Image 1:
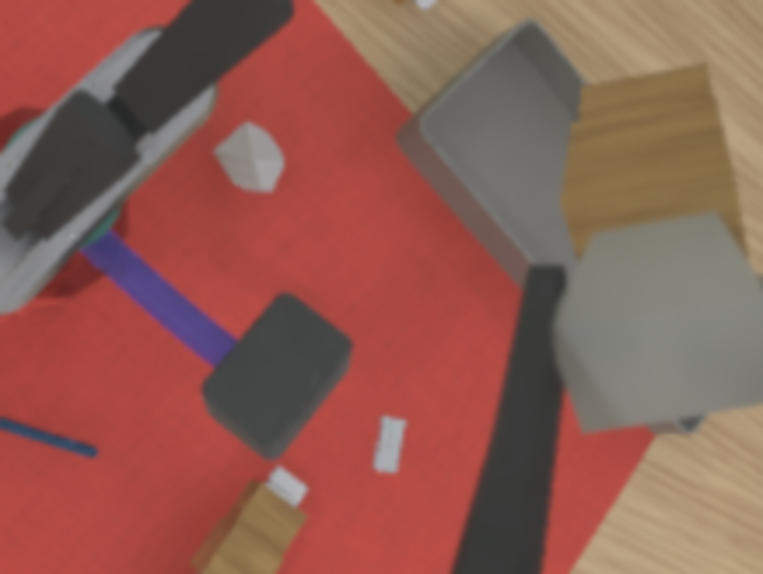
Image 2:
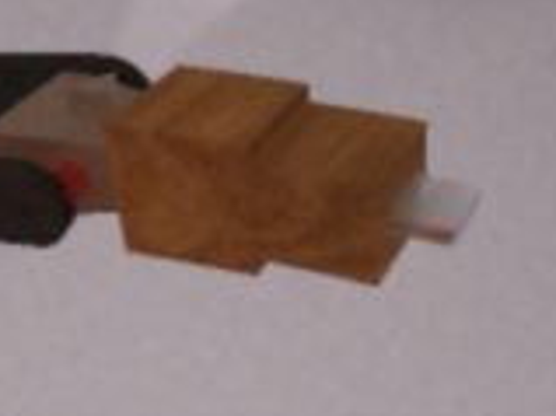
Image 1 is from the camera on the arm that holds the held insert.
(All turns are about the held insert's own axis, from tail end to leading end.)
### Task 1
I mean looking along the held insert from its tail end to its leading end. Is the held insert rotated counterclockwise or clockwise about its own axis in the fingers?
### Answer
counterclockwise

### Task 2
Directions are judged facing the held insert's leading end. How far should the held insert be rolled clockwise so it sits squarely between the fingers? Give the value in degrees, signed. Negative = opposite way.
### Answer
-10.6

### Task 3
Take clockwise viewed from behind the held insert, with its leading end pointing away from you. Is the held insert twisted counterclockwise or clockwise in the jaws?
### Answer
counterclockwise

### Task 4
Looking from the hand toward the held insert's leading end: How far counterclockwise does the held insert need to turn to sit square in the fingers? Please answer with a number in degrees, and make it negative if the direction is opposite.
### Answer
-10.6
